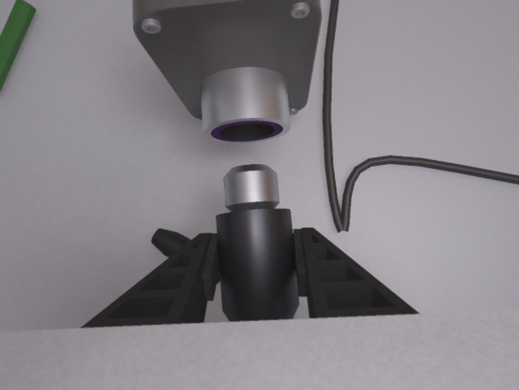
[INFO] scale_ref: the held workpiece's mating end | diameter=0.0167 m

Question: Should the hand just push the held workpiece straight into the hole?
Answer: Yes. It's lined up and straight, so slide it straight in.
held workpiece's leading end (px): [249, 168]
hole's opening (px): [247, 132]
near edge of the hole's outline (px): [246, 123]
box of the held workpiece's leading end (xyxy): [230, 164, 268, 171]
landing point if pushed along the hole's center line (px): [246, 132]
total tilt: 0 deg
